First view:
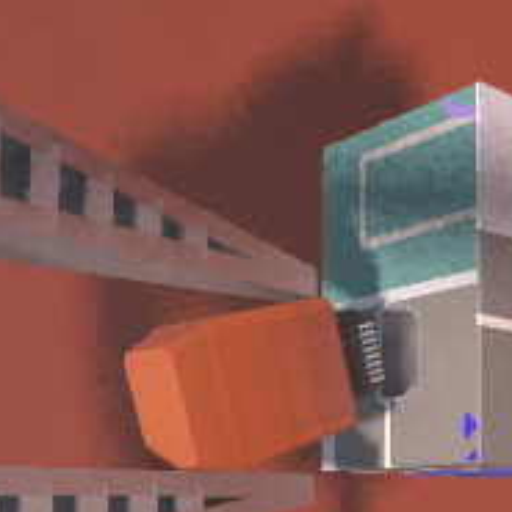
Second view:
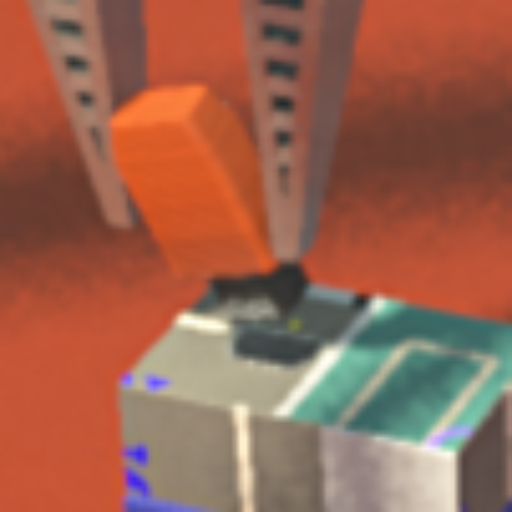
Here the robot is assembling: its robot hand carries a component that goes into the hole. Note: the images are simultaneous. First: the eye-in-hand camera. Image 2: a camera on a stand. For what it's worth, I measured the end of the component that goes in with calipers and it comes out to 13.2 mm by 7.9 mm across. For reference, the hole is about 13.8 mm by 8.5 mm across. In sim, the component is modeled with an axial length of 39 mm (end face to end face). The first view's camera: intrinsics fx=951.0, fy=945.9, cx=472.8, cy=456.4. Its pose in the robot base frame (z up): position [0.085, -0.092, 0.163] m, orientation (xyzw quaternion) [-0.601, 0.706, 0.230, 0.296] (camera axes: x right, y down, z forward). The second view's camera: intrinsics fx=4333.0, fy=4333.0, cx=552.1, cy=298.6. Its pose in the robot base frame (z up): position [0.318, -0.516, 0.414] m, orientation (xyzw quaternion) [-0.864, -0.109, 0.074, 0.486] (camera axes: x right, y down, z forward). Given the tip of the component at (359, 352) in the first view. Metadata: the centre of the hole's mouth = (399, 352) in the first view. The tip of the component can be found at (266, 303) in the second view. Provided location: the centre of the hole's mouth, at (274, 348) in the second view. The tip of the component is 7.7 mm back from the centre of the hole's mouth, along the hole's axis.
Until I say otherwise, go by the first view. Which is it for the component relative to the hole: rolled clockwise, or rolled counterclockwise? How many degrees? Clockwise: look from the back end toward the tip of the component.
Clockwise, 1°
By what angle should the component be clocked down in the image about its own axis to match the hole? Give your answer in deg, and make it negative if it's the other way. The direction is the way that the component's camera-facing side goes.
-1
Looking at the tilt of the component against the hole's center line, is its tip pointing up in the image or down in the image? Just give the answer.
Up
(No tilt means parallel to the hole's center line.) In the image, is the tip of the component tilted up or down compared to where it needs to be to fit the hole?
up
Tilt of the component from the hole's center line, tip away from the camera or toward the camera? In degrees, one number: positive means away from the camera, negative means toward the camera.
16
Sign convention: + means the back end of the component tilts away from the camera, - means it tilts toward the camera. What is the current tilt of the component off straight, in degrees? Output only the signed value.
-16
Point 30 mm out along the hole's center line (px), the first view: (229, 327)
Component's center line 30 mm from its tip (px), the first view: (214, 394)
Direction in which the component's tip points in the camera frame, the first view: [0.50, -0.26, 0.83]
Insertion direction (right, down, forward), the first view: [0.69, 0.03, 0.72]
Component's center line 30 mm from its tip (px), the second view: (182, 151)
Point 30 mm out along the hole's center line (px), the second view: (262, 178)
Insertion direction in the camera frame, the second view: [0.02, 0.86, 0.52]
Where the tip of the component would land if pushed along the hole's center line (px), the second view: (269, 346)
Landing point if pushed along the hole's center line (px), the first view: (397, 358)
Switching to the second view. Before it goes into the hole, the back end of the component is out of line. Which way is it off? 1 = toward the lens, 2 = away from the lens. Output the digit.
1
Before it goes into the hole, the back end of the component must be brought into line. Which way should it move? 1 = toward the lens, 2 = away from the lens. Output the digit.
2
